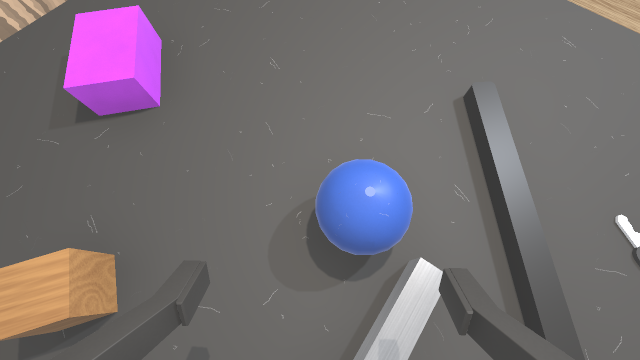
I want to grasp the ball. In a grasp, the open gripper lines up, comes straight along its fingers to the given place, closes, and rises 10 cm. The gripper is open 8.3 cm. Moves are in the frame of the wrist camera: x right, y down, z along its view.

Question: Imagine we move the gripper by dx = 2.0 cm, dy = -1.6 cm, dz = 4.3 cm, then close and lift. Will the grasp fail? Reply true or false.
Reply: true
